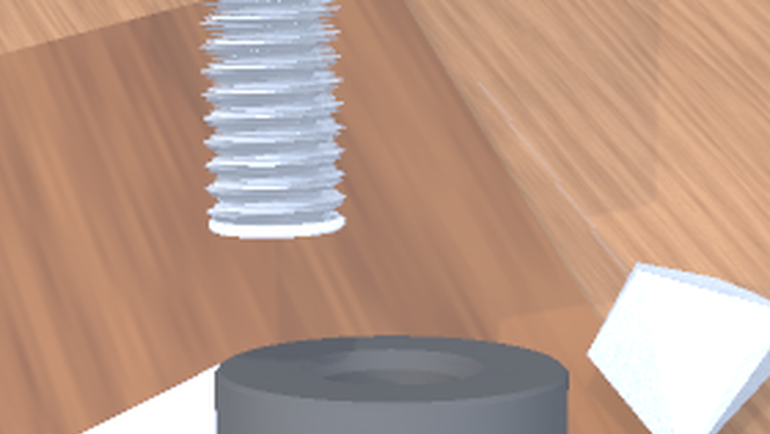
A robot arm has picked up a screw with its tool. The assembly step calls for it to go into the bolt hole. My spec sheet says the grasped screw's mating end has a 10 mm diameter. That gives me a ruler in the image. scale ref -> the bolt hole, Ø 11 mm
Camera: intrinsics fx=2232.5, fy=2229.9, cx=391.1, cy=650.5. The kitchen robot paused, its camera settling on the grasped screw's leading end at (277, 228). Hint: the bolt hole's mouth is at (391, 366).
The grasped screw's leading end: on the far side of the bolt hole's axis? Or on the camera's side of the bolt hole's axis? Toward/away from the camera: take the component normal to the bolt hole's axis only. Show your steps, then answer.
Tip at (277, 228), bolt hole at (391, 366)
Gap along the axis ≈ 10.5 mm
Pushed straight in, it lands at (279, 374)
Its miss has a component of 7.2 px towards the camera
Scale that way ≈ 2.68 px/mm
Offset = 7.2 / 2.68 = 2.7 mm
Final answer: Camera's side
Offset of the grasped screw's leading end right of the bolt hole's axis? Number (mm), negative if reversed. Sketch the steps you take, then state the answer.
Tip at (277, 228), bolt hole at (391, 366)
Gap along the axis ≈ 10.5 mm
Pushed straight in, it lands at (279, 374)
Its miss has a component of 112.3 px left
Scale that way ≈ 13.67 px/mm
Offset = 112.3 / 13.67 = 8.2 mm
Final answer: -8.2
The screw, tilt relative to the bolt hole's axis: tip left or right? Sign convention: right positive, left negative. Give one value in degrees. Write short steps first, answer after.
Tip at (277, 228)
10 mm back along its center line: (272, 83)
If it were straight, that would be at (274, 83)
The difference has a component of 2.5 px left
At about 14.38 px/mm, that's 2.5 / 14.38 = 0.2 mm
Its back end leans asin(0.2 / 10) = 1° that way, so its tip points right
Final answer: 1
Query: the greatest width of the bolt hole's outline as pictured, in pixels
148
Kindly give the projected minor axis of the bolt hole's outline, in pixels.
29
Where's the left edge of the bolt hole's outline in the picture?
(317, 367)
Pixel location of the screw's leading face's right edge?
(344, 227)
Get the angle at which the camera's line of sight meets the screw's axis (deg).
82
